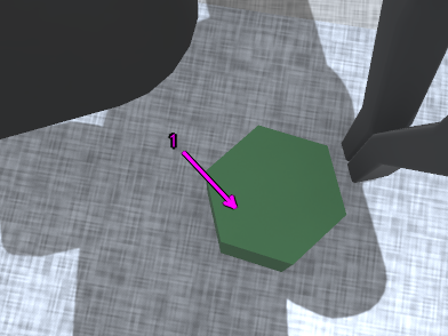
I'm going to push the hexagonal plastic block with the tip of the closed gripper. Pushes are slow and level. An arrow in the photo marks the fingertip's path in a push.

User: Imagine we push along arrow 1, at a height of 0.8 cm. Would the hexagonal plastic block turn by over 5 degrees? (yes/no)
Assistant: yes
